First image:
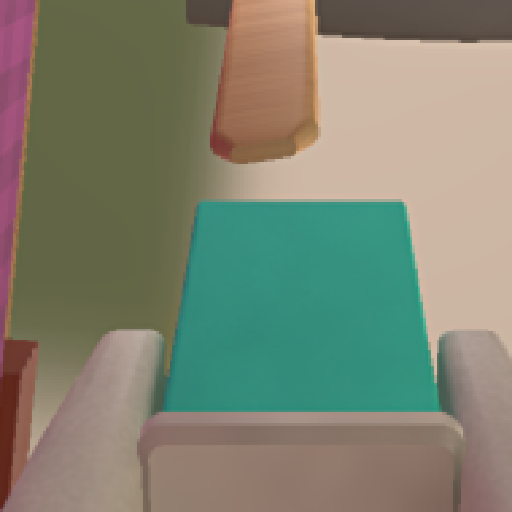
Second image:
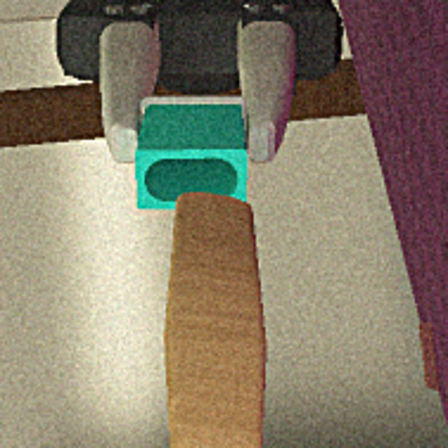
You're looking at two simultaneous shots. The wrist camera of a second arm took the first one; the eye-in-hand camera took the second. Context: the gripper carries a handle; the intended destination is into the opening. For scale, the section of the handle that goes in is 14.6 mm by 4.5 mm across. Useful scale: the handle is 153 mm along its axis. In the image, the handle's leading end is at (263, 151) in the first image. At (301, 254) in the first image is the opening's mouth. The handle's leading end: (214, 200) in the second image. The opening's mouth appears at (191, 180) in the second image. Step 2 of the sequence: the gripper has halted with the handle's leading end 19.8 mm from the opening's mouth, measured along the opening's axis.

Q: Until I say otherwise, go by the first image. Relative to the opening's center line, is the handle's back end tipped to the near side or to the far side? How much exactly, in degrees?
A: 0°
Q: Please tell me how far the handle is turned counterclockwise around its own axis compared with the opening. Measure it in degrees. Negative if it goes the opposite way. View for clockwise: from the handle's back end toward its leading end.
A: -9
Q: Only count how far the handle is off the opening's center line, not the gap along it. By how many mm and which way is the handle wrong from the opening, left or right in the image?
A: 4.9 mm left
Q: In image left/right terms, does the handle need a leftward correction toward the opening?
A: No
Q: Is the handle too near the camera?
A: Yes
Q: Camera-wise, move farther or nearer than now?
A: Farther
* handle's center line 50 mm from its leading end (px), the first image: (272, 15)
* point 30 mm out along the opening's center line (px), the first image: (301, 135)
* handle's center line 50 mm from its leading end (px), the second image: (215, 320)
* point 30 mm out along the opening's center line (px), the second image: (188, 234)
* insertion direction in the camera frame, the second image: [0.01, -0.29, 0.96]
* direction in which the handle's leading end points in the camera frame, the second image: [0.01, -0.29, 0.96]
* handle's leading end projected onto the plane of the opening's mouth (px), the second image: (214, 167)
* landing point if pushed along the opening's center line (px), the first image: (258, 232)
